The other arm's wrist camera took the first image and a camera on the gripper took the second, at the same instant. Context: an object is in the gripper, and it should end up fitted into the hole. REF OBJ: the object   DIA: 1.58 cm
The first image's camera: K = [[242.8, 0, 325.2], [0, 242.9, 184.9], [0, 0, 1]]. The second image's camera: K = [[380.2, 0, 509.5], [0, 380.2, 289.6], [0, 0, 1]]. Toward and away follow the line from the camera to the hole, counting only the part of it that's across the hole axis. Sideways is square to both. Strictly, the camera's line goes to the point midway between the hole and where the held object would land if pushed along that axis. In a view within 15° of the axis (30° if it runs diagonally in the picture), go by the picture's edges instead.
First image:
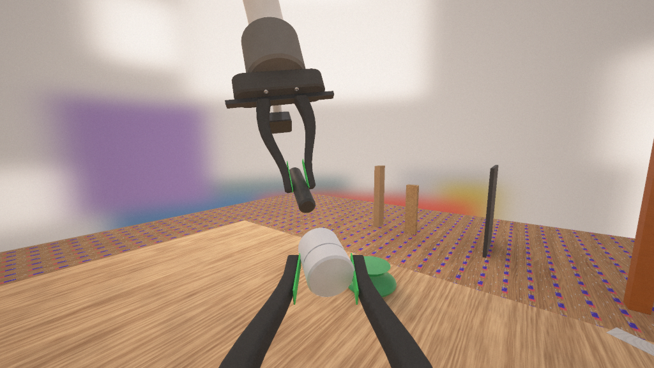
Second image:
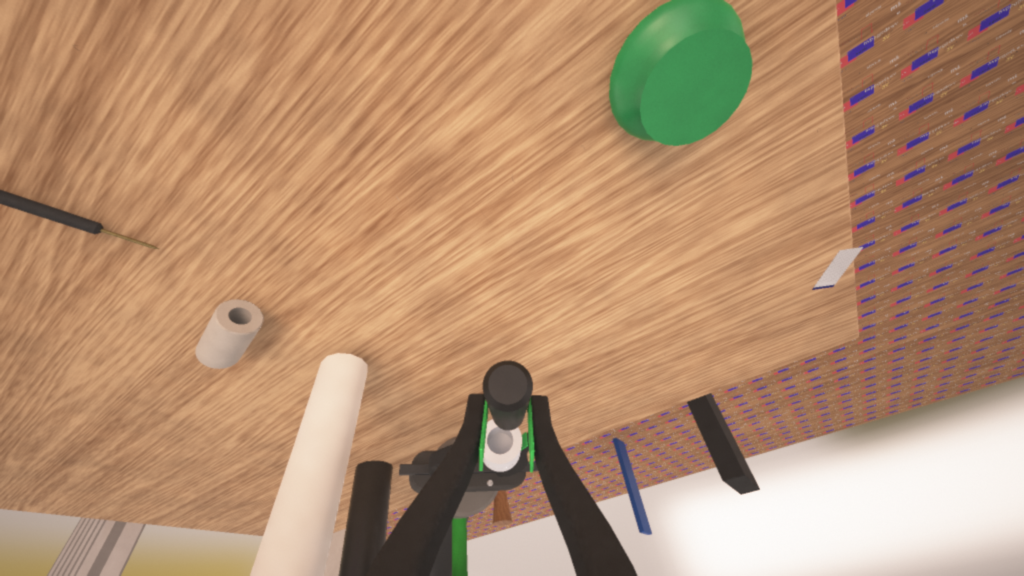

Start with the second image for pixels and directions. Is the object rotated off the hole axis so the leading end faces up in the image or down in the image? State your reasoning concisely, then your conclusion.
Leading end at [508, 413]
50 mm back along its center line: [508, 397]
If it were straight, that would be at [509, 376]
The difference has a component of 20.0 px down in the image
At about 2.62 px/mm, that's 20.0 / 2.62 = 7.6 mm
Its back end leans asin(7.6 / 50) = 9° that way, so its leading end points up in the image
Answer: Up
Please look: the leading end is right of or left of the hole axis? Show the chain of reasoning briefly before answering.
Leading end at [508, 413], hole at [500, 440]
Gap along the axis ≈ 62.5 mm
Pushed straight in, it lands at [507, 441]
Its miss has a component of 7.4 px right
Scale that way ≈ 1.6 px/mm
Offset = 7.4 / 1.6 = 4.6 mm
Answer: Right
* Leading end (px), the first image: [307, 206]
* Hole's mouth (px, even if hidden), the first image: [318, 246]
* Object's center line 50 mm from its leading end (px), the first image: [298, 182]
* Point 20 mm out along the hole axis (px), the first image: [312, 231]
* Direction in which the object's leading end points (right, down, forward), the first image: [0.27, 0.45, -0.85]
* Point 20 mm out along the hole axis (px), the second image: [499, 432]
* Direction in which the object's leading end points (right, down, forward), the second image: [0.00, 0.42, 0.91]
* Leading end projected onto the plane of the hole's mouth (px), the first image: [325, 243]
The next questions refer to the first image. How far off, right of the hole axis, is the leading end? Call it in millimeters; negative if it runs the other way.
+4.7
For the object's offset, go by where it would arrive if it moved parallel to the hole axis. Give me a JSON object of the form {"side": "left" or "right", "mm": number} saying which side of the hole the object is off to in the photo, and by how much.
{"side": "right", "mm": 4.7}
